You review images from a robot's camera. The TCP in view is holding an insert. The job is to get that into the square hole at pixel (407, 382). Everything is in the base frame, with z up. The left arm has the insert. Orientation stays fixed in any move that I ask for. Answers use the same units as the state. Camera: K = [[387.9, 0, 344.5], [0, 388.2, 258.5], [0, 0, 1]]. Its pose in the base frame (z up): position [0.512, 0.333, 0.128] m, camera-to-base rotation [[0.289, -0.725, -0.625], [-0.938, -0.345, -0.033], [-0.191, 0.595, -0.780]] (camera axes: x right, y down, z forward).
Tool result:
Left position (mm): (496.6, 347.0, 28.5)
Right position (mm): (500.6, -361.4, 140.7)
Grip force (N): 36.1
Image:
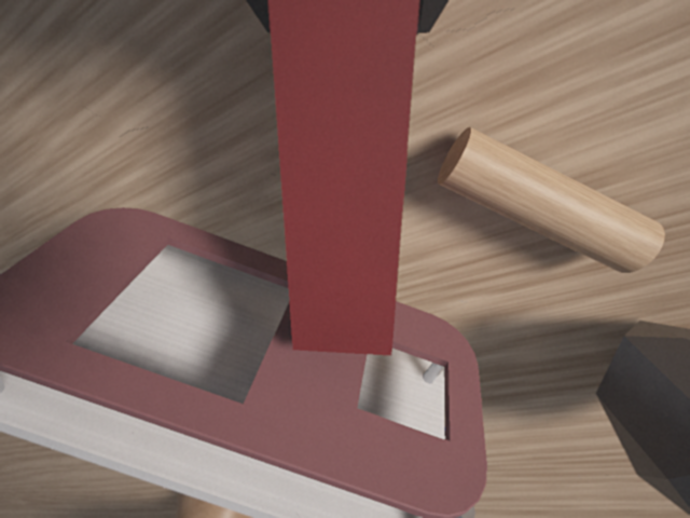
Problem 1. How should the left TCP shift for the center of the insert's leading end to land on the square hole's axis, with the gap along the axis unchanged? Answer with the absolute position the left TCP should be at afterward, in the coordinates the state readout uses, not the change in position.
(496.6, 322.7, 36.5)

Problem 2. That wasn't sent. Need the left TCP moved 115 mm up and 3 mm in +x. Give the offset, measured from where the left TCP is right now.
(3.0, 0.0, 115.0)
